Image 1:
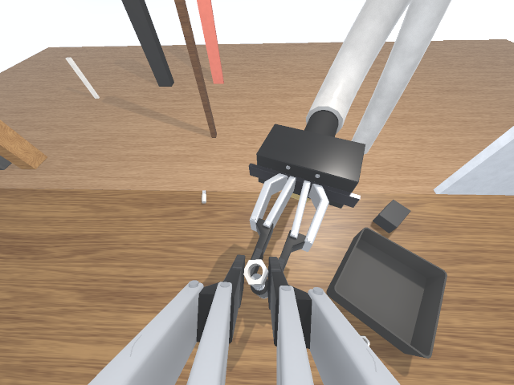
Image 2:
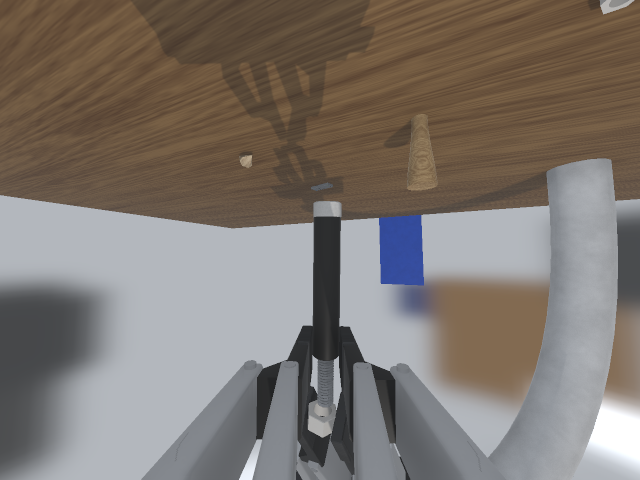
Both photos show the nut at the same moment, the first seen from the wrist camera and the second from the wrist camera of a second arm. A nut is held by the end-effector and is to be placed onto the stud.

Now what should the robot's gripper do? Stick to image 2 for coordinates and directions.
Tilt the nut's tail end 5° right and 2° toward the camera, pivoting on its leading end. Shift the nut 1.5 mm right and 4.6 mm away from the camera. Then slide it straight on.
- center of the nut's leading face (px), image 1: (257, 273)
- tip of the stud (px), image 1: (256, 280)
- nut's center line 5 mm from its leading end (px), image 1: (256, 272)
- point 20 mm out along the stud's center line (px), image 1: (254, 277)
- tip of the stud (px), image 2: (325, 402)
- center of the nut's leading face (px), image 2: (322, 409)
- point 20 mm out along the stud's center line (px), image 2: (324, 434)
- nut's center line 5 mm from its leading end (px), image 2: (321, 417)
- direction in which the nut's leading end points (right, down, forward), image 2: [0.09, -0.99, -0.06]
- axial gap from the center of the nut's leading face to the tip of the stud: 1.0 mm
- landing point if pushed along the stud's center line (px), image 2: (322, 407)
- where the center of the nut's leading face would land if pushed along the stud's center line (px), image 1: (257, 273)

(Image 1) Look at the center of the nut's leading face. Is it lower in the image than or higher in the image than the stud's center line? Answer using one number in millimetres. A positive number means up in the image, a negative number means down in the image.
4.8

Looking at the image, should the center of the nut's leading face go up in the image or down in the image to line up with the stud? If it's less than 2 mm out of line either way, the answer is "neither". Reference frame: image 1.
down
